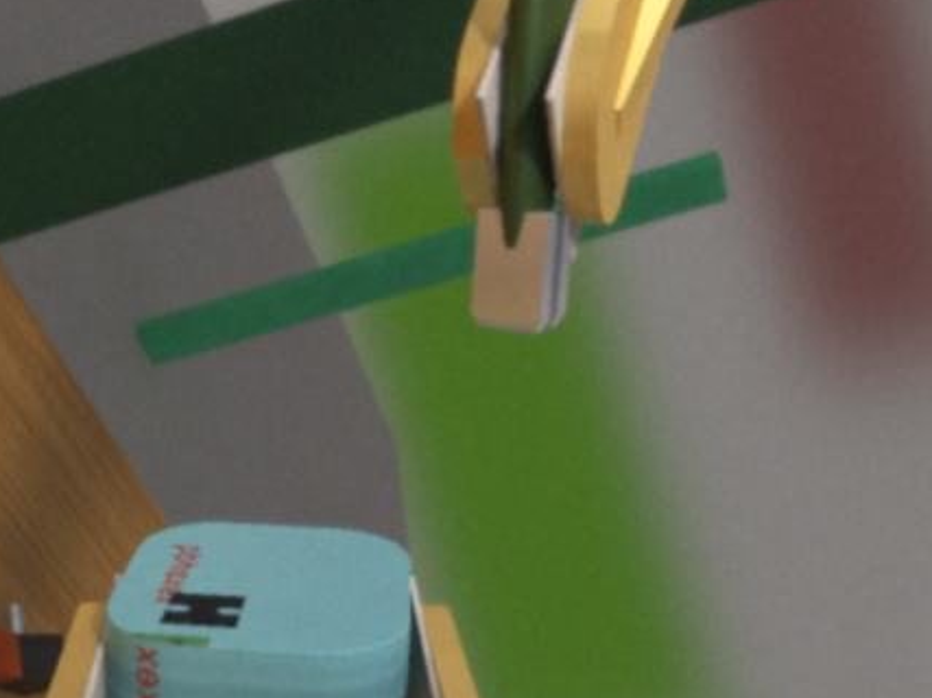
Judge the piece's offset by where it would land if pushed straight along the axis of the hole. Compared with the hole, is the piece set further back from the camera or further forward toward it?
Further forward
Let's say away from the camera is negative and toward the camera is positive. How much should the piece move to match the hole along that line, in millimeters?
-1.1 mm
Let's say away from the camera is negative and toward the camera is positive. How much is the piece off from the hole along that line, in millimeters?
+1.1 mm
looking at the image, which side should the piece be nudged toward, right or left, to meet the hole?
left
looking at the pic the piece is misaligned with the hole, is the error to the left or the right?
to the right
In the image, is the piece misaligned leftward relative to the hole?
No
